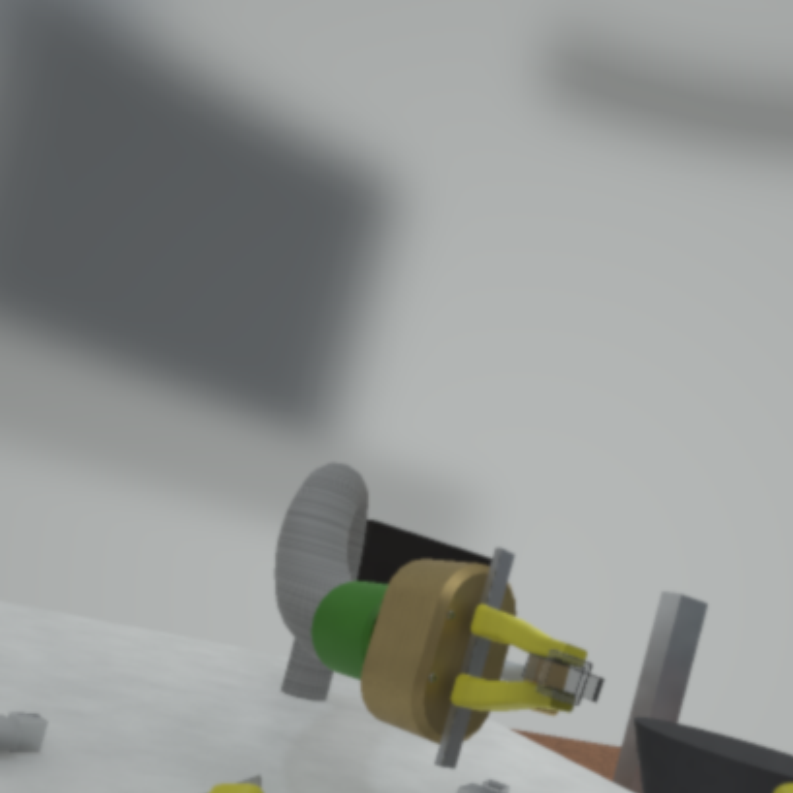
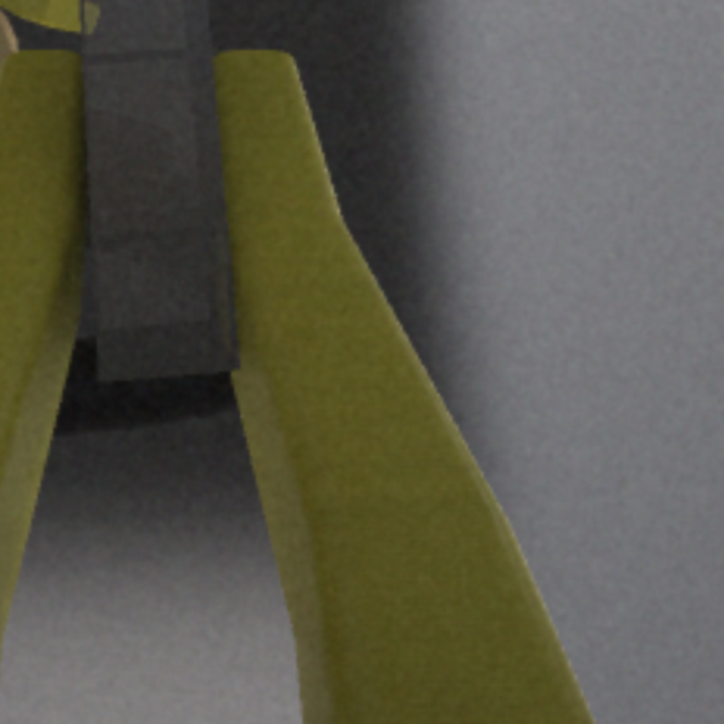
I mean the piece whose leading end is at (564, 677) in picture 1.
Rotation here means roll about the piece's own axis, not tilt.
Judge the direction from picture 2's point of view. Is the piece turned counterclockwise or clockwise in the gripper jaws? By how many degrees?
4° counterclockwise
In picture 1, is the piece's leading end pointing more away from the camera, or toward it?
Toward
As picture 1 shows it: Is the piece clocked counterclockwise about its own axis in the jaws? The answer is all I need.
No
